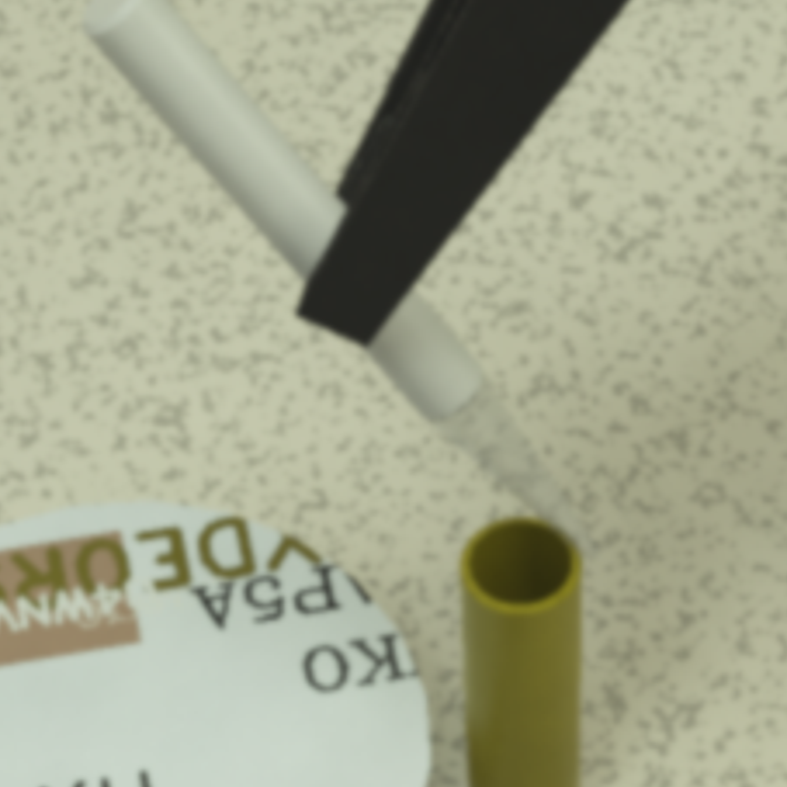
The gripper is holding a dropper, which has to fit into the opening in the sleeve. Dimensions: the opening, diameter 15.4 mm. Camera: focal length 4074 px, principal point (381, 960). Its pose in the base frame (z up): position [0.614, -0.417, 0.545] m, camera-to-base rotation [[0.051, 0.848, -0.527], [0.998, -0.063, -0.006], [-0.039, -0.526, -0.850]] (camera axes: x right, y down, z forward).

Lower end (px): (594, 555)
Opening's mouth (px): (520, 563)
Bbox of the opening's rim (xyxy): [468, 521, 572, 605]
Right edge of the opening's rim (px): (572, 562)
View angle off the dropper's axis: 57°
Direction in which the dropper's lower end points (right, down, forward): [0.58, 0.58, 0.57]
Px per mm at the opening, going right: 6.8
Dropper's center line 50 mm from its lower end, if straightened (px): (596, 331)
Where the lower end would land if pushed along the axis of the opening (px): (594, 567)

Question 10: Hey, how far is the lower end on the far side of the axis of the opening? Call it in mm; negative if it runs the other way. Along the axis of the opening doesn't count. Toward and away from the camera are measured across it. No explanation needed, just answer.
-1

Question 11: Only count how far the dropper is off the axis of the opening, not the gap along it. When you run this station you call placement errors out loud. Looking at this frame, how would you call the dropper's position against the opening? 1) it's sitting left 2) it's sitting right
2

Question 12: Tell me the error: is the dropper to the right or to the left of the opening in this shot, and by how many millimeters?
To the right, 11 millimeters

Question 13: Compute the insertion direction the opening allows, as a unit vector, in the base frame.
[0.00, 0.00, -1.00]

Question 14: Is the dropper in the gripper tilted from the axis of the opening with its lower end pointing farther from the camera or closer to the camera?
Closer

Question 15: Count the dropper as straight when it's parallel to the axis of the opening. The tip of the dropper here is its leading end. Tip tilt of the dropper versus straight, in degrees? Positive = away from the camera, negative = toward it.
-13°

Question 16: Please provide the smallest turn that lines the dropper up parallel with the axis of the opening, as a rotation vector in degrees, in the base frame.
[-33, 13, 0]

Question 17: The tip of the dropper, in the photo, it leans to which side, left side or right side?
right

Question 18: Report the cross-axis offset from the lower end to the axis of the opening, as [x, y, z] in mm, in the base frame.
[-1.7, -10.7, 0.0]
